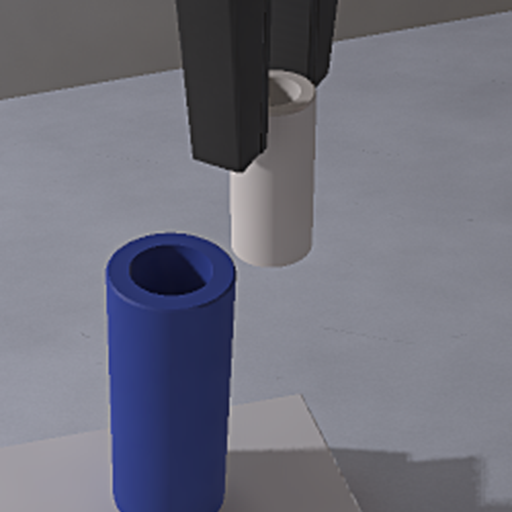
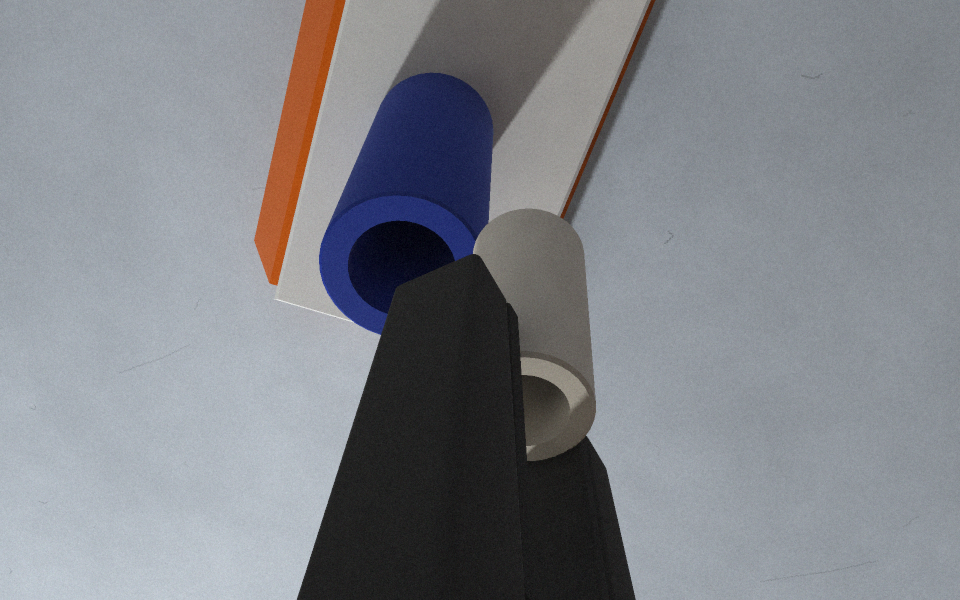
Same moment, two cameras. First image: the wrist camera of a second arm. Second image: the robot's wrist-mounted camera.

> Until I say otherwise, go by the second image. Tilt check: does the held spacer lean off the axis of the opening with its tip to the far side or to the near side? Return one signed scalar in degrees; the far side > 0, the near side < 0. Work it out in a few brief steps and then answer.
If it were straight, the held spacer would be seen about 28° from end-on
It's seen about 30° from end-on
Its back end leans 30 - 28 = 2° to the far side, so its tip points to the near side
Final answer: -2
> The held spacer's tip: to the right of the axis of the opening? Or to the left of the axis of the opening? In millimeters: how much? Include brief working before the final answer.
Tip at (528, 258), opening at (402, 270)
Gap along the axis ≈ 11.3 mm
Pushed straight in, it lands at (526, 214)
Its miss has a component of 117.8 px right
Scale that way ≈ 8.16 px/mm
Offset = 117.8 / 8.16 = 14.4 mm
Final answer: 14.4 mm right
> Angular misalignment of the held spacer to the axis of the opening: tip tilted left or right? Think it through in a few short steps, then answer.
Tip at (528, 258)
20 mm back along its center line: (524, 372)
If it were straight, that would be at (532, 363)
The difference has a component of 6.1 px left
At about 11.3 px/mm, that's 6.1 / 11.3 = 0.5 mm
Its back end leans asin(0.5 / 20) = 1° that way, so its tip points right
Final answer: right
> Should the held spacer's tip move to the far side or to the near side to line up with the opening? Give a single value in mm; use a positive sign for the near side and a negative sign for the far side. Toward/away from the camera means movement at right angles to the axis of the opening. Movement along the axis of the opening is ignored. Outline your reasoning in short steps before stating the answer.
The second image: tip at (528, 258), opening at (402, 270)
The first image: tip at (271, 243), opening at (171, 269)
Let g be the gap along the axis, d the offset away from the second image's camera, and s the offset to the right in the second image
s ≈ 14.4 mm
In the second image it looks -4.4 mm out along the axis: 0.49 g + 0.86 d - 0.12 s = -4.4
In the first image it looks 4.0 mm out along the axis: 0.8 g - 0.28 d - 0.53 s = 4.0
Solving: g = 11.2 mm, d = -9.5 mm
Final answer: -9.5
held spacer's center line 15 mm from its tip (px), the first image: (272, 156)
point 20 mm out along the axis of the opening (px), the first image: (172, 161)
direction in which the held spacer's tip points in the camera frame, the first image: [0.06, 0.71, 0.70]
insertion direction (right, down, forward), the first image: [0.00, 0.71, 0.70]
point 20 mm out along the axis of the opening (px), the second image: (380, 361)
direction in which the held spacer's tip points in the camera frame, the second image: [0.06, -0.55, 0.83]
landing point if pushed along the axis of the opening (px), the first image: (267, 303)
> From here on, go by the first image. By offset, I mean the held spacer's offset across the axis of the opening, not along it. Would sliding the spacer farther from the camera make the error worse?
No
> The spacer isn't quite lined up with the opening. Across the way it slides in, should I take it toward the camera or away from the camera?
away
